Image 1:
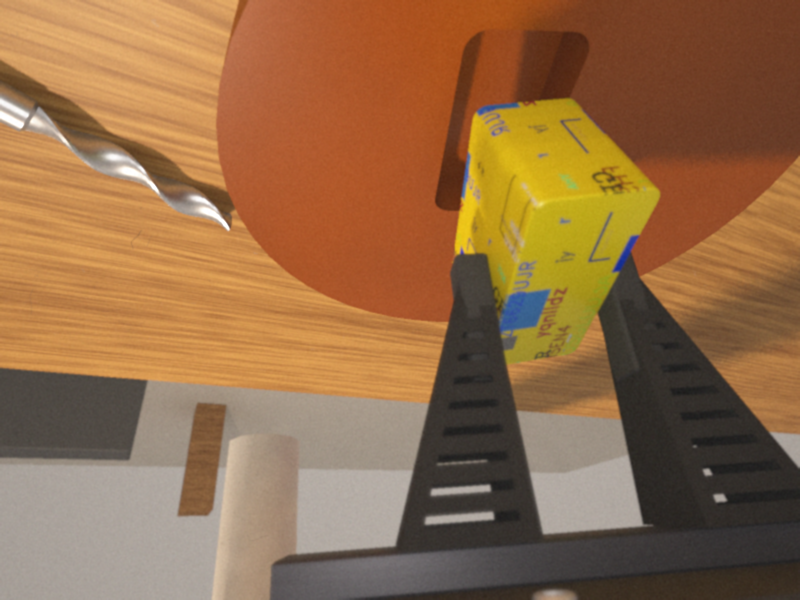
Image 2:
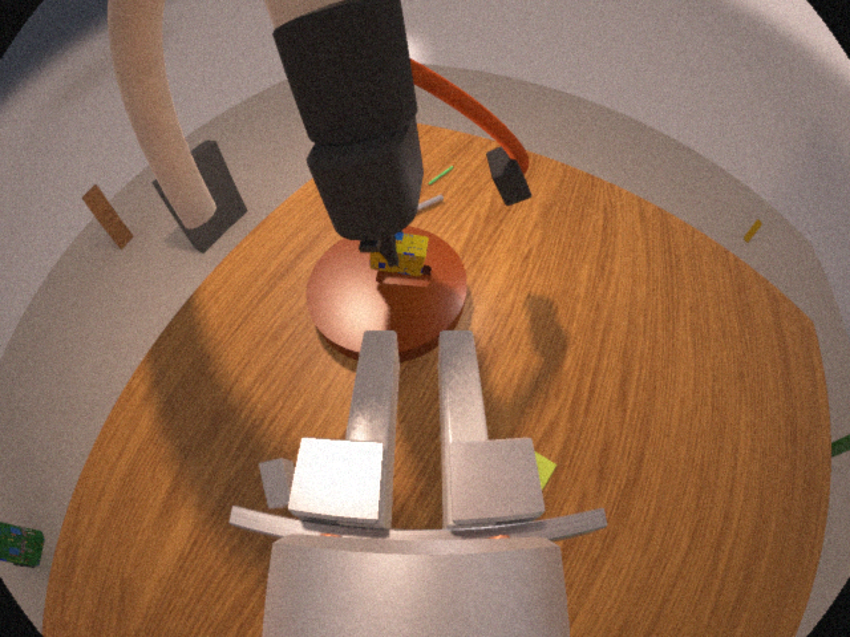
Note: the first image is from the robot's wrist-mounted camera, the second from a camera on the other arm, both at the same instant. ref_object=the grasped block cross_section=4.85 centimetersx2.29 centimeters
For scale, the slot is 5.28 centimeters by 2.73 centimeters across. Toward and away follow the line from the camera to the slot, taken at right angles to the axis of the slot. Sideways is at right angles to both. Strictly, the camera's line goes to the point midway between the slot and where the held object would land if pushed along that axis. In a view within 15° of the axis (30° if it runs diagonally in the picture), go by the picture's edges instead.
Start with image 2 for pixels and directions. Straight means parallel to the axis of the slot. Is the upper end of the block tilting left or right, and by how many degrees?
Right, 7.7 degrees

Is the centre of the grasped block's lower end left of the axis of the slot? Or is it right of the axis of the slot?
Left

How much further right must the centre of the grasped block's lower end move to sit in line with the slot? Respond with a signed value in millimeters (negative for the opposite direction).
5.3

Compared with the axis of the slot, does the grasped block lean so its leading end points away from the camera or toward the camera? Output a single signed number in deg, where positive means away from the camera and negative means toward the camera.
8.7

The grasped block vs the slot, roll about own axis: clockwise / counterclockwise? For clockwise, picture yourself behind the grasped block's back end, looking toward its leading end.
Counterclockwise

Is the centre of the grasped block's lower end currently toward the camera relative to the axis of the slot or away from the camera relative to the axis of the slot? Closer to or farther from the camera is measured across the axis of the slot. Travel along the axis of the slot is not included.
Away
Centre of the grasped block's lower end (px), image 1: (505, 198)
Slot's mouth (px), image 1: (499, 138)
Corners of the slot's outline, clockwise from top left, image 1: (467, 28), (597, 32), (521, 210), (432, 211)
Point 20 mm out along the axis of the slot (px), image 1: (516, 196)
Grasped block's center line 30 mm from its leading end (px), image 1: (556, 288)
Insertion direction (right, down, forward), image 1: [-0.07, -0.85, 0.52]
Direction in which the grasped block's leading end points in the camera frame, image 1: [-0.19, -0.75, 0.64]
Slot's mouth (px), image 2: (403, 273)
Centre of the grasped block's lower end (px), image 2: (396, 262)
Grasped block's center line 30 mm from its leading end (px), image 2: (399, 243)
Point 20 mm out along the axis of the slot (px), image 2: (402, 260)
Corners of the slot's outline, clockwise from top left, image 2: (380, 261), (432, 265), (428, 287), (374, 282)
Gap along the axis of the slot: 15.3 mm
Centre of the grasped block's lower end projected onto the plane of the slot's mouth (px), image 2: (398, 273)
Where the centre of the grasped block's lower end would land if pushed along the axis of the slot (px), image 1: (494, 155)

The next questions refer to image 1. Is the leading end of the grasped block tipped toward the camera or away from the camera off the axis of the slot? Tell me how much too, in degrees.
Away, 5.9°

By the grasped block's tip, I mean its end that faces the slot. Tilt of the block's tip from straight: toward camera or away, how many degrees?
Away, 5.9°
